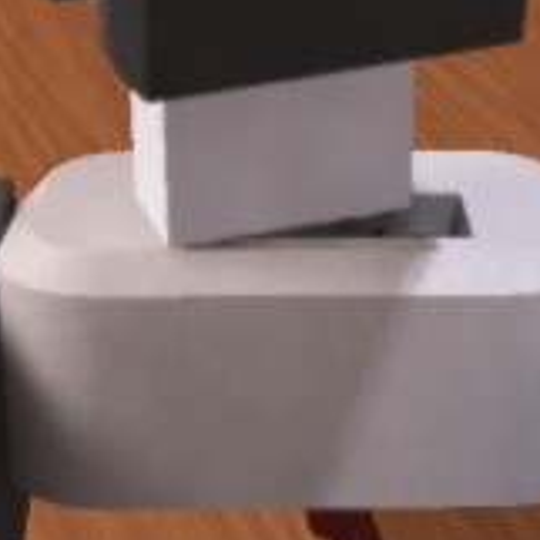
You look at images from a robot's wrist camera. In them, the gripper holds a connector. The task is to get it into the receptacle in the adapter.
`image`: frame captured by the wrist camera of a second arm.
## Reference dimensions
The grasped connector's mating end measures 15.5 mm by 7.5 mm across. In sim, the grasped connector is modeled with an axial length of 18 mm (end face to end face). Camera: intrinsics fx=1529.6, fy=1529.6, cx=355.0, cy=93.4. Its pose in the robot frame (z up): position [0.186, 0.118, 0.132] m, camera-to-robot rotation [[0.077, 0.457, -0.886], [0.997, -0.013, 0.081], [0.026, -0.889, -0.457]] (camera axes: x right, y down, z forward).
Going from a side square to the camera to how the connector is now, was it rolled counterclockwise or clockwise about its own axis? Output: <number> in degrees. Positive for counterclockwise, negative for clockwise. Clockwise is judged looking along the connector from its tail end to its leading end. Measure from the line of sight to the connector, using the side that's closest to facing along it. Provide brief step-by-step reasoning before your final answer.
Across its leading end, its midline runs from [151, 224] to [387, 186]
Square to the camera, that would run from [147, 206] to [396, 203]
So it's rolled about 19° counterclockwise
So: 19
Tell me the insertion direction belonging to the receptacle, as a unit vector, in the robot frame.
[0.19, 0.00, -0.98]
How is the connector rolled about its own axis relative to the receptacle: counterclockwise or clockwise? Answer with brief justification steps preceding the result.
Across its leading end, its midline runs from [151, 224] to [387, 186]
Matched to the receptacle, that would run from [147, 205] to [397, 204]
So it's rolled about 20° counterclockwise
So: Counterclockwise
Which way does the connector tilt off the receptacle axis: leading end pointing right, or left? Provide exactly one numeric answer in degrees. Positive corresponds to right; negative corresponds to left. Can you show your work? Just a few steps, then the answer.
Leading end at [272, 205]
10 mm back along its center line: [271, 54]
If it were straight, that would be at [272, 49]
The difference has a component of 0.4 px left
At about 16.66 px/mm, that's 0.4 / 16.66 = 0.0 mm
Its tail end leans asin(0.0 / 10) = 0° that way
So: 0
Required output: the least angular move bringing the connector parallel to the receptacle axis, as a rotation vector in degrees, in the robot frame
[0, -5, 0]
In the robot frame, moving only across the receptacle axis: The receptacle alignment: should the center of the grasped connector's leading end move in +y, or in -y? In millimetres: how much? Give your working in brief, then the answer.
Move right ≈ 4.2 mm, along [0.05, 1.00, 0.01]
Move away from the camera ≈ 0.0 mm, along [-0.98, 0.05, -0.19]
y: 4.2 × 1.0 + 0.0 × 0.05 = 4.2 mm
So: 4.2 mm +y
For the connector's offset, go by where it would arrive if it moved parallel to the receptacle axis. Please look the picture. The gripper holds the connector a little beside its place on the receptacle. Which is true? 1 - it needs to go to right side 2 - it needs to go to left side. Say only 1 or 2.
1
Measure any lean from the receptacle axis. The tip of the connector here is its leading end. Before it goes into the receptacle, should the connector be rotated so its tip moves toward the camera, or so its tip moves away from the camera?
It should be rotated so its tip moves toward the camera.
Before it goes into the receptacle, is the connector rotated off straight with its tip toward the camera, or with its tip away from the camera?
It's rotated with its tip away from the camera.
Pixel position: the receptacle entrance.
[340, 215]
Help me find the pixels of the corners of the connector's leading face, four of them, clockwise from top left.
[136, 199], [365, 164], [411, 211], [167, 251]
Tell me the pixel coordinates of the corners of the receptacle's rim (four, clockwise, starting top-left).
[216, 193], [460, 193], [473, 237], [209, 238]
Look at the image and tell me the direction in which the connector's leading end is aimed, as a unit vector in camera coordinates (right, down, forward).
[-0.01, 0.93, 0.37]
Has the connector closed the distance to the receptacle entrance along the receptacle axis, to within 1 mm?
Yes
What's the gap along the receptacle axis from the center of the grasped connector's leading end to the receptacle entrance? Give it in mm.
0.7 mm
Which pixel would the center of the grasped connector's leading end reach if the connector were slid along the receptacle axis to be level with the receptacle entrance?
[272, 215]
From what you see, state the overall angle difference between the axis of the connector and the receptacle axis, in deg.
5
